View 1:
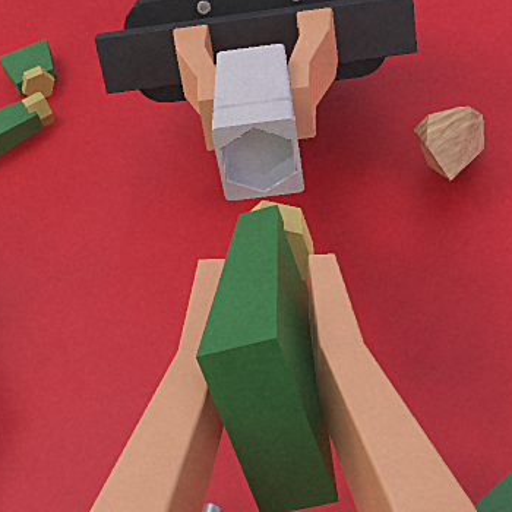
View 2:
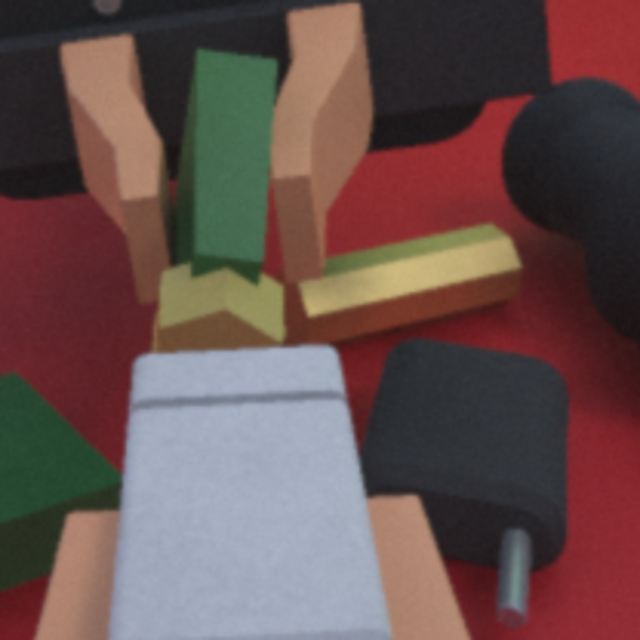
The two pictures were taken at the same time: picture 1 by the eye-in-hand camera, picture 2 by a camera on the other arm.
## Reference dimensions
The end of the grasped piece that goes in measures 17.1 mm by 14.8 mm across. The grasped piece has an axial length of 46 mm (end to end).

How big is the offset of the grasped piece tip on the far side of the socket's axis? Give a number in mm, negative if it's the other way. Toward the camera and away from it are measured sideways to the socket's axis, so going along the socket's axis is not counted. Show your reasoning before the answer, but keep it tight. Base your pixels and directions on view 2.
View 2: leading end at (216, 361), socket at (240, 452)
View 1: leading end at (274, 232), socket at (259, 161)
Let g be the gap along the axis, d the offset away from view 2's camera, and s the offset to the right in view 2
s ≈ -2.3 mm
In view 2 it looks 9.9 mm out along the axis: 0.59 g - 0.81 d - 0.01 s = 9.9
In view 1 it looks 14.9 mm out along the axis: 0.65 g + 0.76 d + 0.09 s = 14.9
Solving: g = 20.3 mm, d = 2.6 mm
Final answer: 2.6
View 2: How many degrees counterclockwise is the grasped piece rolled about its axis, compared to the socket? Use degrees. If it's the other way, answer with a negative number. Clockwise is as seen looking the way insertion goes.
11
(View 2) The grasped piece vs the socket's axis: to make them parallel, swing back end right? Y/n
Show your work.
Leading end at (216, 361)
30 mm back along its center line: (221, 201)
If it were straight, that would be at (213, 241)
The difference has a component of 8.9 px right
At about 7.16 px/mm, that's 8.9 / 7.16 = 1.2 mm
Its back end leans asin(1.2 / 30) = 2° that way, so its leading end points left
Final answer: no
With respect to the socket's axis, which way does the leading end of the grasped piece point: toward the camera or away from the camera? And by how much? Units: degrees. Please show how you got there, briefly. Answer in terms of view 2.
Leading end at (216, 361)
30 mm back along its center line: (221, 201)
If it were straight, that would be at (213, 241)
The difference has a component of 41.9 px toward the camera
At about 6.6 px/mm, that's 41.9 / 6.6 = 6.3 mm
Its back end leans asin(6.3 / 30) = 12° that way, so its leading end points away from the camera
Final answer: away, 12°
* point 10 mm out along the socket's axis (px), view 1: (260, 190)
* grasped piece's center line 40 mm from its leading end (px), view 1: (269, 396)
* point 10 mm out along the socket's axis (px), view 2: (237, 394)
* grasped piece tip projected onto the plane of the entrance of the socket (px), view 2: (218, 475)
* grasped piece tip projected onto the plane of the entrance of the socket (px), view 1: (269, 167)
